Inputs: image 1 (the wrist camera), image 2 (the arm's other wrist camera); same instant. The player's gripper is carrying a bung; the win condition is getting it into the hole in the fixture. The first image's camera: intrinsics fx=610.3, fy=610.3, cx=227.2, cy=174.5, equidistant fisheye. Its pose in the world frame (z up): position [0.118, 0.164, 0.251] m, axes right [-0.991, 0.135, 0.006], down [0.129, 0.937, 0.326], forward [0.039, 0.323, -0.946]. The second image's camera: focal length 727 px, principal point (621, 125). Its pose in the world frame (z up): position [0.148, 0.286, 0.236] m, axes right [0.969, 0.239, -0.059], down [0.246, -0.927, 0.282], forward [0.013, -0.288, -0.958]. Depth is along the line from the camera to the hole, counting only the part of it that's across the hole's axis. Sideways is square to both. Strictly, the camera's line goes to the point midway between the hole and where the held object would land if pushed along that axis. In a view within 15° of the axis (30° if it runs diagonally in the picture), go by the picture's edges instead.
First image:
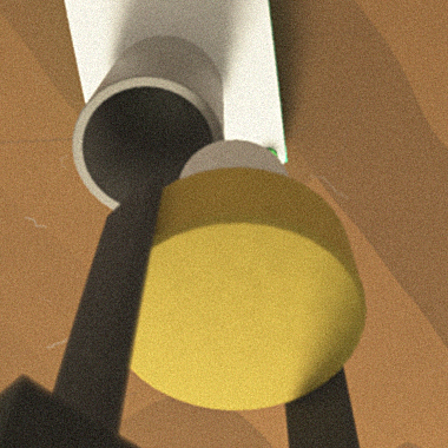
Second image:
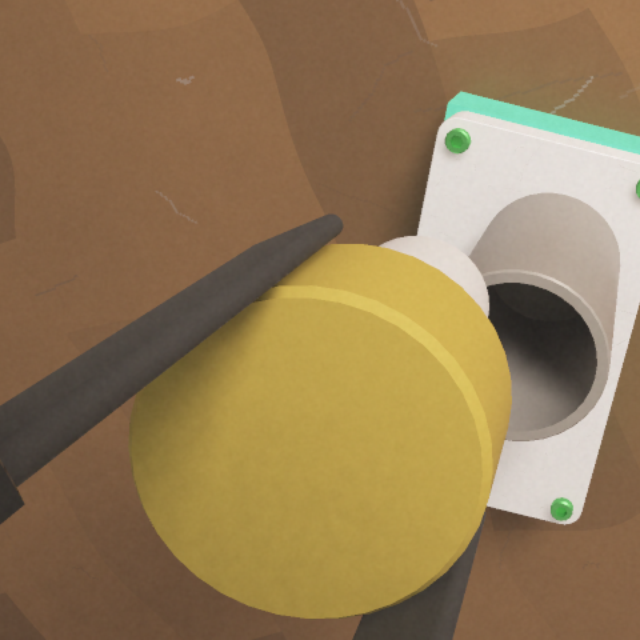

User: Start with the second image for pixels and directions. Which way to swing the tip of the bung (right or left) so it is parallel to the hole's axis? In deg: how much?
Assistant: right, 1 deg

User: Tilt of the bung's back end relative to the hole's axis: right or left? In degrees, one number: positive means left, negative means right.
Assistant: -1

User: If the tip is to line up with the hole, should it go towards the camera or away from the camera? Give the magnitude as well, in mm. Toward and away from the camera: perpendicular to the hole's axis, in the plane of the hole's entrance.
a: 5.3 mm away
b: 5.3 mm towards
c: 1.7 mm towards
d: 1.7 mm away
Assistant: a

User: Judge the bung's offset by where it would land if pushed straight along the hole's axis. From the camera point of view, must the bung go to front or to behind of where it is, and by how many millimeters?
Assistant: To behind, 5.3 mm

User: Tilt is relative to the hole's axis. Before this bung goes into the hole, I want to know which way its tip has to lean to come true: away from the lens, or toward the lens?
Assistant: Toward the lens

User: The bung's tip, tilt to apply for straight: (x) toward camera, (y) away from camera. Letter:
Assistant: x
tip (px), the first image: (234, 190)
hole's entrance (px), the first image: (147, 150)
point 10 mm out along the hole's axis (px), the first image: (142, 168)
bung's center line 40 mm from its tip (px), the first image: (236, 305)
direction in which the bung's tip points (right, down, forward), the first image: [0.00, -0.46, 0.89]
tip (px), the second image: (418, 303)
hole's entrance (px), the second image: (515, 358)
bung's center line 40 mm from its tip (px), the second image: (328, 434)
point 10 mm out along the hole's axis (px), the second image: (505, 388)
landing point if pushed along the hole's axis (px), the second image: (429, 288)
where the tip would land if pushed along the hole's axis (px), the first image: (233, 178)

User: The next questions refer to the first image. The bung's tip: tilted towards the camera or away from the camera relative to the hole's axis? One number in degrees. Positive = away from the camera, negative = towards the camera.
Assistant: -4

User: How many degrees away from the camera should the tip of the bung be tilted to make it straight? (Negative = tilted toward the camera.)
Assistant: 4°
